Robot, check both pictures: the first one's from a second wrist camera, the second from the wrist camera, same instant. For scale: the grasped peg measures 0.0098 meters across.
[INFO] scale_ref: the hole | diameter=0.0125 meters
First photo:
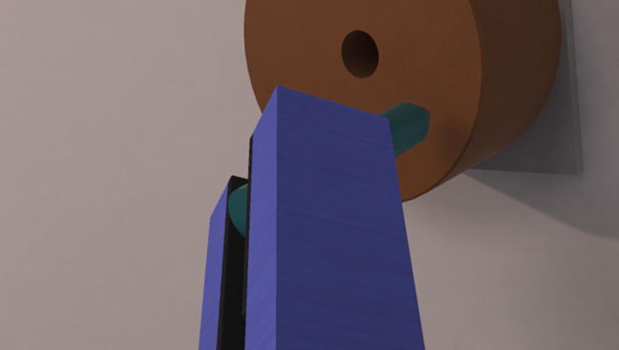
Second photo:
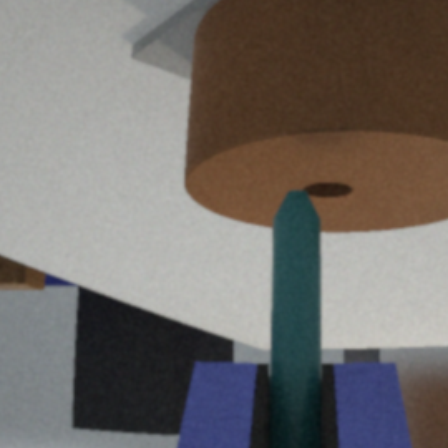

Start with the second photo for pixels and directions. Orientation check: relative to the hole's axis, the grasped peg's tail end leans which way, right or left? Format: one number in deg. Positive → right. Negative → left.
0
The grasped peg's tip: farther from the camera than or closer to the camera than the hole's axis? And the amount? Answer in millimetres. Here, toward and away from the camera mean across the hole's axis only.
closer, 26.6 mm
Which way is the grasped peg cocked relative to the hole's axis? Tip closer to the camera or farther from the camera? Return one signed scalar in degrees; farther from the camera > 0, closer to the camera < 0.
5
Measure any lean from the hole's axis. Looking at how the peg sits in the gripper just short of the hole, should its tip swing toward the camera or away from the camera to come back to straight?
Its tip should swing 5° toward the camera.
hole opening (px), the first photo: (359, 54)
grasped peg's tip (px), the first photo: (422, 115)
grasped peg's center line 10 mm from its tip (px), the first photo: (398, 129)
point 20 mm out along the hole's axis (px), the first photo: (306, 69)
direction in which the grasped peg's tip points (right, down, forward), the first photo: [0.62, -0.35, 0.70]
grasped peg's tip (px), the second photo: (297, 193)
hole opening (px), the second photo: (327, 190)
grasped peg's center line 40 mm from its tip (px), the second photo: (295, 391)
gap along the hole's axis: 9.4 mm
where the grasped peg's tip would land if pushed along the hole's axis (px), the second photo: (297, 151)
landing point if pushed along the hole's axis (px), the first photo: (444, 106)
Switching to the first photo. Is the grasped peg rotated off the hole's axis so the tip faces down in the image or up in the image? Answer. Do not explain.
up
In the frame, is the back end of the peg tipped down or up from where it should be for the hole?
down
